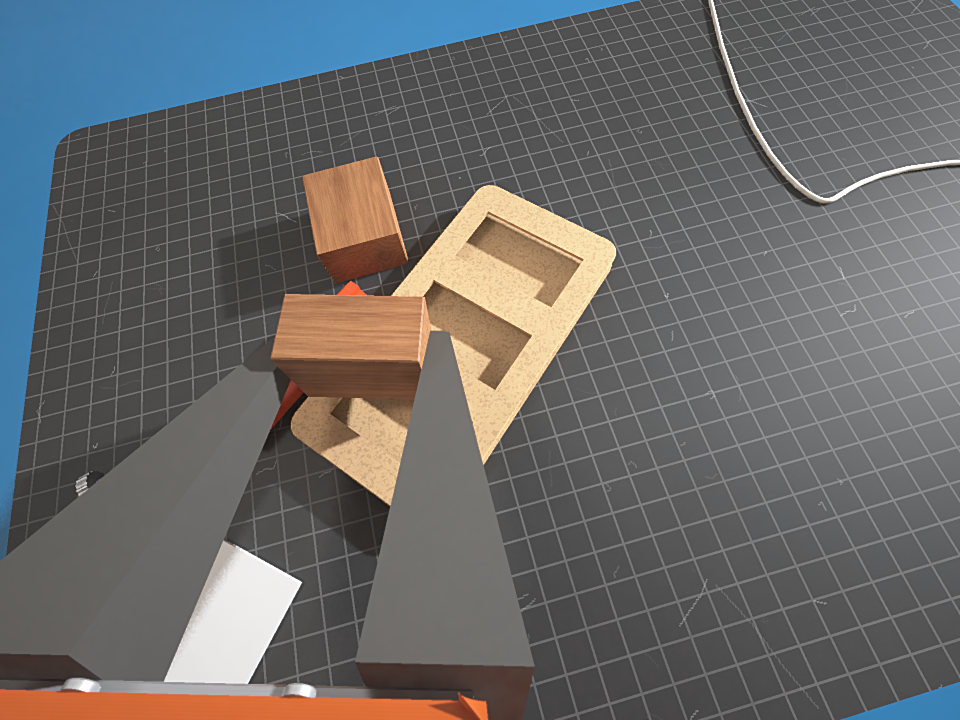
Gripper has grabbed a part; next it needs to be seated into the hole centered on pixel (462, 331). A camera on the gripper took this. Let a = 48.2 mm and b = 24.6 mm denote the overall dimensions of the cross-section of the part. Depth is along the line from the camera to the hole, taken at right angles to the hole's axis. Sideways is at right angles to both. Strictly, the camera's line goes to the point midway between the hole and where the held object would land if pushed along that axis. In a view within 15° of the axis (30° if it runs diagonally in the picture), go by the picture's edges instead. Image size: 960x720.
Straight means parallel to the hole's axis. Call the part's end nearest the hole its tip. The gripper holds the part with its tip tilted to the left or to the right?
The tip is tilted to the left.
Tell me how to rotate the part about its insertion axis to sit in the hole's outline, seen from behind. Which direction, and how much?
Clockwise, 32.5 degrees
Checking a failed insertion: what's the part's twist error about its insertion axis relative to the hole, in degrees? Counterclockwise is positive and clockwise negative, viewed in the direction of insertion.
32.5°
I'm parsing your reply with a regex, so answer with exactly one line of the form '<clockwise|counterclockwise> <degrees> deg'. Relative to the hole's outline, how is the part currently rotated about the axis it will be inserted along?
counterclockwise 32.5 deg
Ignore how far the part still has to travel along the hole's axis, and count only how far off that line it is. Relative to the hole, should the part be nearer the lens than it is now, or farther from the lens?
Farther
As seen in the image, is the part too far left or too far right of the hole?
Too far left
